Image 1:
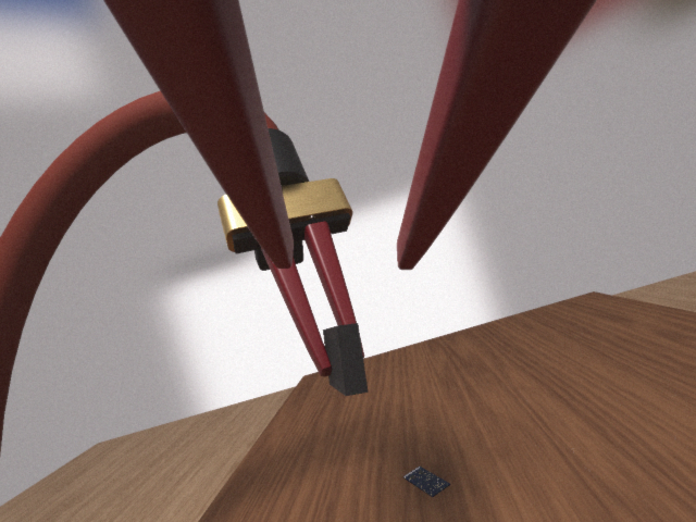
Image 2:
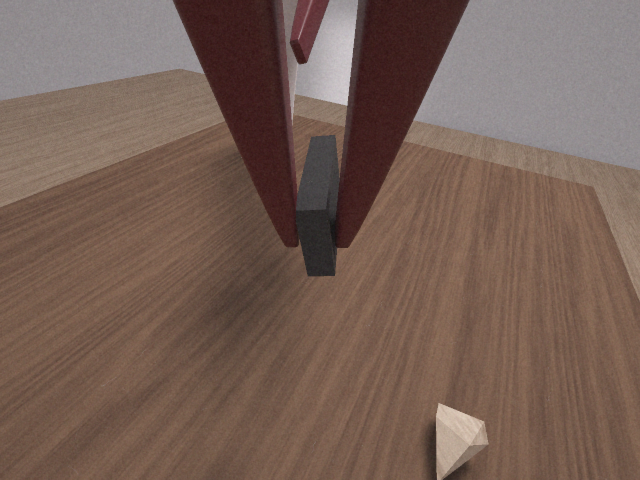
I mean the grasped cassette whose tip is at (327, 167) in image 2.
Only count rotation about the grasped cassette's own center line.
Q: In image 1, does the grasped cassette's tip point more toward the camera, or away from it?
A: Toward
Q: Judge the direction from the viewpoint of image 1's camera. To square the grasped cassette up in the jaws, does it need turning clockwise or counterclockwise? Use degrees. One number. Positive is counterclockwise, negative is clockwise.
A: 8
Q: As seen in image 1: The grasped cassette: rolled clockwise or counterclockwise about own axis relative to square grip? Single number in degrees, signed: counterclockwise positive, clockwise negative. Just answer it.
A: -8
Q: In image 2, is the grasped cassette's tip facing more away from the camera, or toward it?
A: Away
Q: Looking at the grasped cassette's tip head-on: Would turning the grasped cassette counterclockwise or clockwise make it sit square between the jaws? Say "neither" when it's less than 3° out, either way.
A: Counterclockwise
